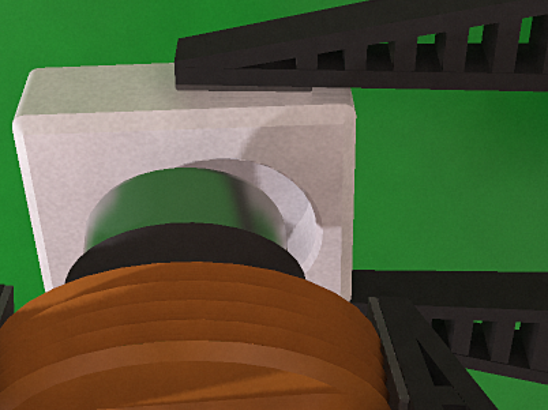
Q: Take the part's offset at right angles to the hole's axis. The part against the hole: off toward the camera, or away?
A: toward the camera

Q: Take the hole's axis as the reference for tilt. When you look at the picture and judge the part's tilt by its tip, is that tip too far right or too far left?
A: The tip is too far left.

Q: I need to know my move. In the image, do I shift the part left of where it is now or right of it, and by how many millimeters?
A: Right of it, 6.3 mm

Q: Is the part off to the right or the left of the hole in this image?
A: The left

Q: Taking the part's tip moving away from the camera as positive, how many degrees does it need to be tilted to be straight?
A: 12°
